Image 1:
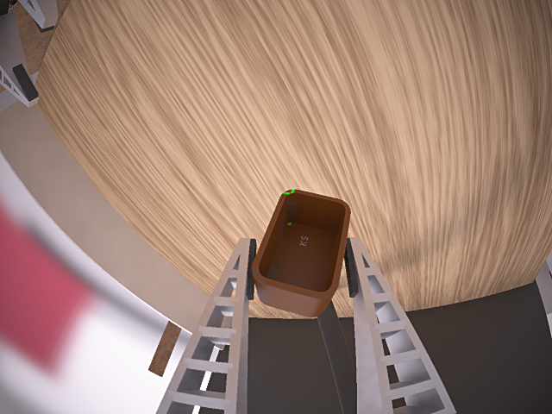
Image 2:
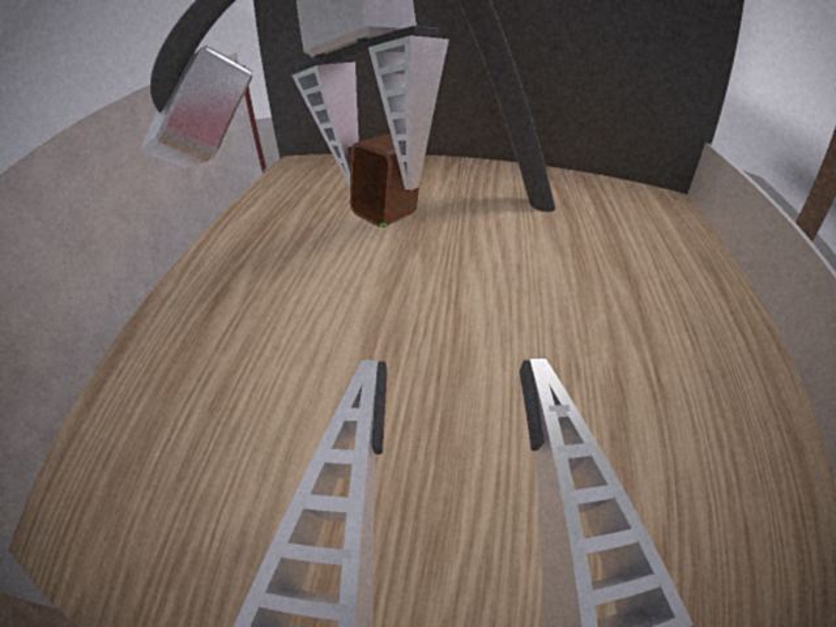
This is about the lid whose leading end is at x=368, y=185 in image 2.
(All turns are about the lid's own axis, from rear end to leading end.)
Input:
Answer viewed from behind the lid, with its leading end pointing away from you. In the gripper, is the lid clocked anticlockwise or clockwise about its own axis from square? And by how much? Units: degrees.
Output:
17 degrees anticlockwise

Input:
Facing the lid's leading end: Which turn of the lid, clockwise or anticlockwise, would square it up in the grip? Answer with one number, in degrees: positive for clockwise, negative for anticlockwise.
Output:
-17

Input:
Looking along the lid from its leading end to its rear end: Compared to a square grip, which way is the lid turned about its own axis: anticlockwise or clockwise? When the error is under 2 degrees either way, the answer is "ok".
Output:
Clockwise

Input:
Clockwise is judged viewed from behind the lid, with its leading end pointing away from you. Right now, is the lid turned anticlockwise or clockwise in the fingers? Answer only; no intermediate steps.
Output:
Anticlockwise
